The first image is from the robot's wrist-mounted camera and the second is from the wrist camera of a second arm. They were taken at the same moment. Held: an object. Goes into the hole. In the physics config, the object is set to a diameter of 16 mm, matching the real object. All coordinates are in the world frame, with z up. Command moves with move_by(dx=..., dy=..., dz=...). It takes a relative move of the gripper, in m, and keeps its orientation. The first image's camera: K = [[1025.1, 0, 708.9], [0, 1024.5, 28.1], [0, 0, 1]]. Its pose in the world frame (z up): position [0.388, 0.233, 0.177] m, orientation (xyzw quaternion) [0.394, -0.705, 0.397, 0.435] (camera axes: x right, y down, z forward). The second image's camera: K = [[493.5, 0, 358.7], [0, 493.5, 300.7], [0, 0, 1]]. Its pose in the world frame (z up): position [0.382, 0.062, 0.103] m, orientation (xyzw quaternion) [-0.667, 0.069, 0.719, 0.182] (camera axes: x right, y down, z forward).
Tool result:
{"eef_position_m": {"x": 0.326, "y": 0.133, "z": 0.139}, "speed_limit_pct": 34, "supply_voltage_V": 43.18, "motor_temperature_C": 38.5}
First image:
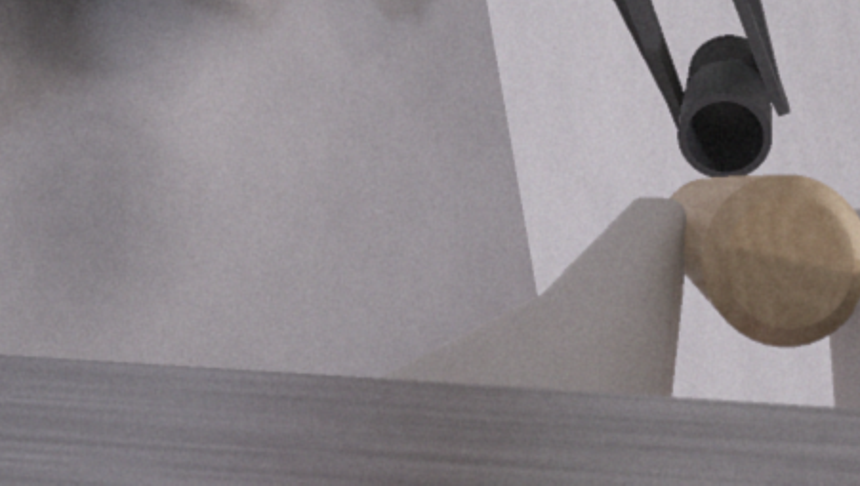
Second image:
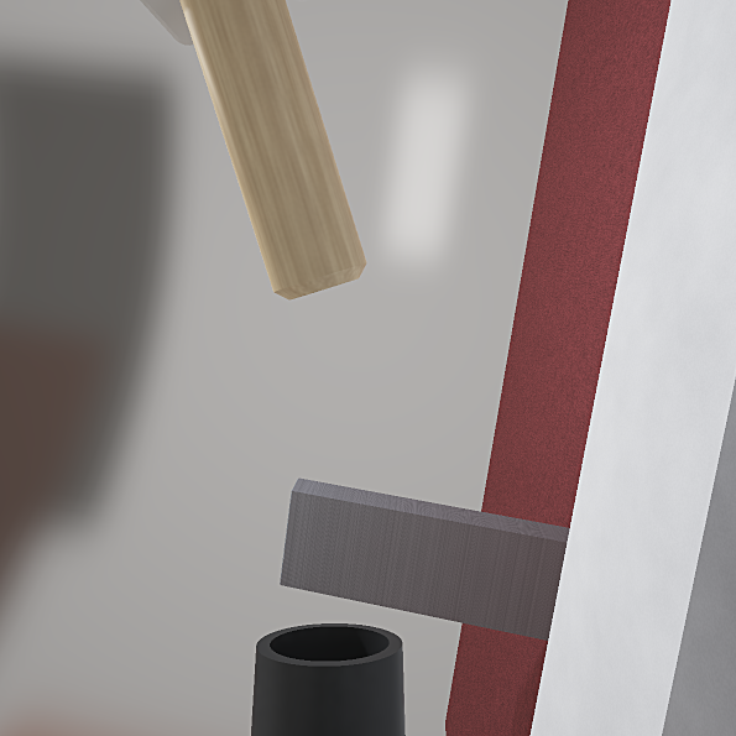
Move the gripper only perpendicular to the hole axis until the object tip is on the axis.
move_by(dx=-0.008, dy=0.000, dz=-0.001)

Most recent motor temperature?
38.5 C

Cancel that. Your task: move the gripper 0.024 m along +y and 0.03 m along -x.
move_by(dx=-0.030, dy=0.024, dz=0.000)
